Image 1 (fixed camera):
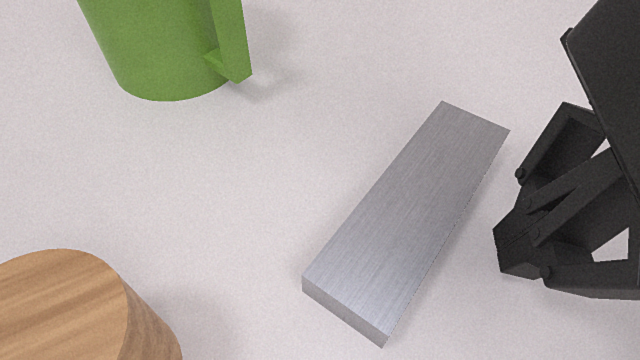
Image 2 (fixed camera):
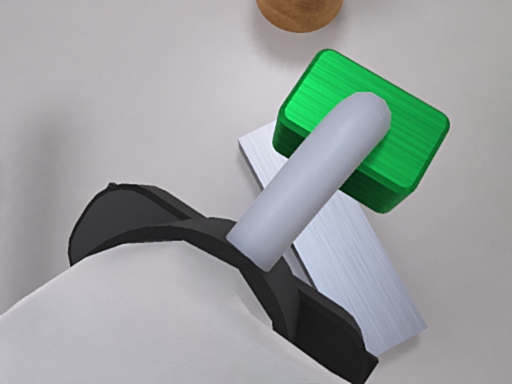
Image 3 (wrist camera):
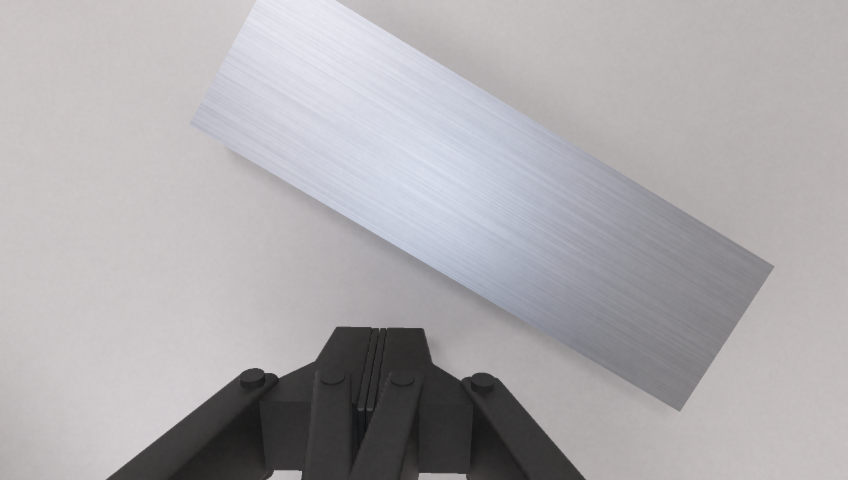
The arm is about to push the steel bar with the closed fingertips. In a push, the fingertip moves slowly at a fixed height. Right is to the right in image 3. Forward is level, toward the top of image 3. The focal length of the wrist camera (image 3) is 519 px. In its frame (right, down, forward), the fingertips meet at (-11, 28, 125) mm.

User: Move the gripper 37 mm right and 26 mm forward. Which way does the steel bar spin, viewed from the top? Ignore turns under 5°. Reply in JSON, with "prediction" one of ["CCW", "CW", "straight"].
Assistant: {"prediction": "CCW"}

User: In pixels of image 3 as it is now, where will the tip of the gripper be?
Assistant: (535, 251)

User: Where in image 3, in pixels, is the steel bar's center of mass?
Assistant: (480, 196)

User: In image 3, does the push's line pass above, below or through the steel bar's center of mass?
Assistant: Below it
